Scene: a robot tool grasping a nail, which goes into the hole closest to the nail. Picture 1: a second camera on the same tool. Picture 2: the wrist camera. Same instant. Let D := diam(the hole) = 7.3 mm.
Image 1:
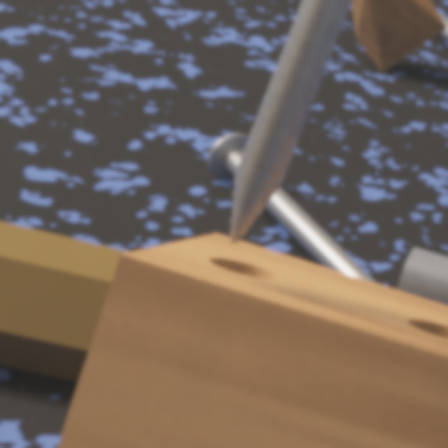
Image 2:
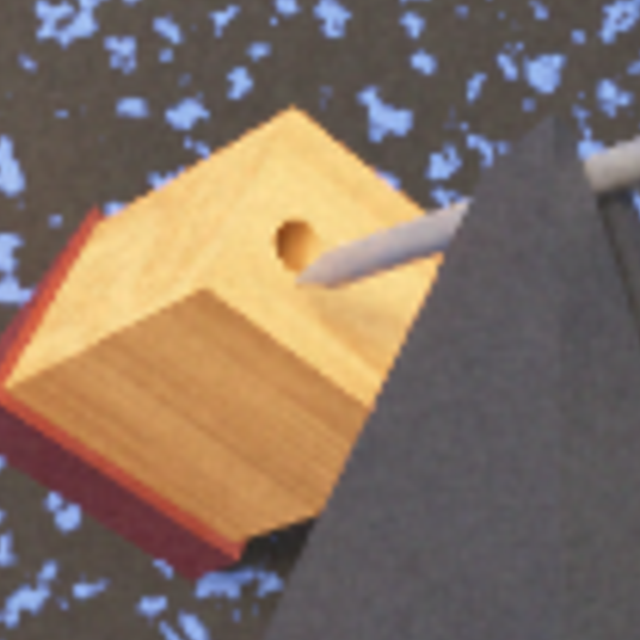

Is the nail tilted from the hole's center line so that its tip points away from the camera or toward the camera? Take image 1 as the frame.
away
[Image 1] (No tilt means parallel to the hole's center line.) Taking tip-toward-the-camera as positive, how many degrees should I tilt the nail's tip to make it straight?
3.1 degrees
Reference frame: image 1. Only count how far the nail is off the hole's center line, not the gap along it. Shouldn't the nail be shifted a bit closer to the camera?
No
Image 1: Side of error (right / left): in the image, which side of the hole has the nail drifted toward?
Left
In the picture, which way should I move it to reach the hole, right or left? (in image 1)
right
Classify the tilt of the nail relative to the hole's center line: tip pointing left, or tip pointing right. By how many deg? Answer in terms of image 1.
left, 3.1°
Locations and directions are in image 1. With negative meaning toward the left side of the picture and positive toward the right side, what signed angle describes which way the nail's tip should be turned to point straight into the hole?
+3.1°
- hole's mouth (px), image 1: (243, 268)
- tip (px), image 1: (233, 242)
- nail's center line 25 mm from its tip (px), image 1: (321, 17)
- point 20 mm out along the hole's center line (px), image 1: (300, 92)
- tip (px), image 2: (296, 282)
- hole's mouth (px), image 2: (299, 246)
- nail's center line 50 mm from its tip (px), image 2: (608, 173)
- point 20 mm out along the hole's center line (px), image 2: (401, 195)
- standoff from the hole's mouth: 3.5 mm
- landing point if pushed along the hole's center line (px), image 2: (279, 290)
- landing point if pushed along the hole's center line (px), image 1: (222, 274)
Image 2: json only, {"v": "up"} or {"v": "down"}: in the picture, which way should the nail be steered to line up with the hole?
{"v": "up"}
